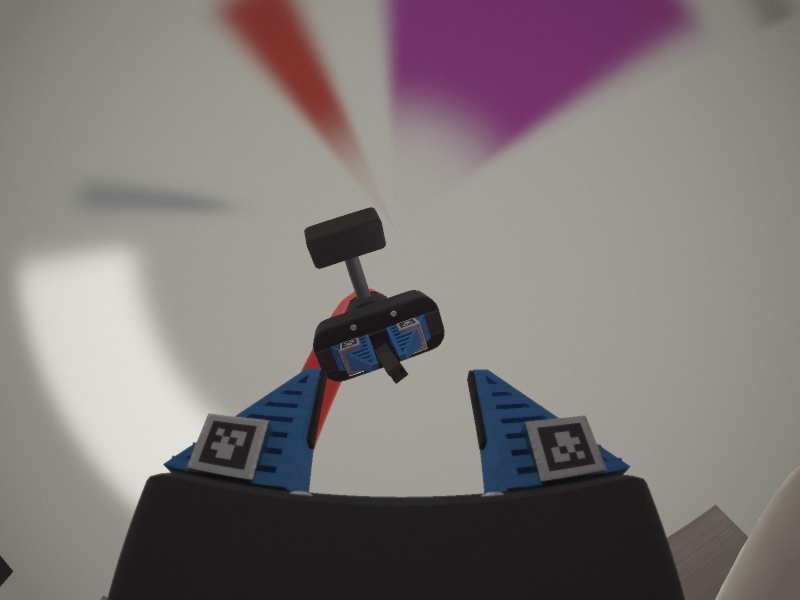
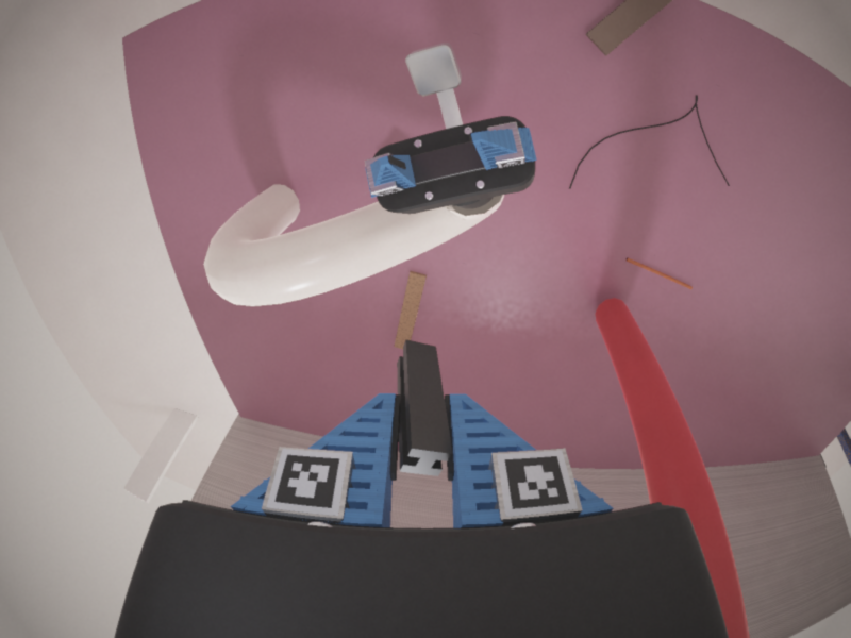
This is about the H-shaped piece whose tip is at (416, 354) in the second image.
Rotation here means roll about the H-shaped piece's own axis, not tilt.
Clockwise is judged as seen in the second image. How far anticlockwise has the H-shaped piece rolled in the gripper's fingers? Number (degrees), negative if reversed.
-18
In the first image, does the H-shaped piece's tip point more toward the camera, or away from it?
Toward
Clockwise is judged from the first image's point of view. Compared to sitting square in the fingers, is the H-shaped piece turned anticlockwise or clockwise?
Anticlockwise
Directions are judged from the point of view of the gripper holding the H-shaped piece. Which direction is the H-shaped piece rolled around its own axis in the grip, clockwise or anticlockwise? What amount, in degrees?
18 degrees clockwise
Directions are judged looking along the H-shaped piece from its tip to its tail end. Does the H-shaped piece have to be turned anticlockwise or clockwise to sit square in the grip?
Clockwise
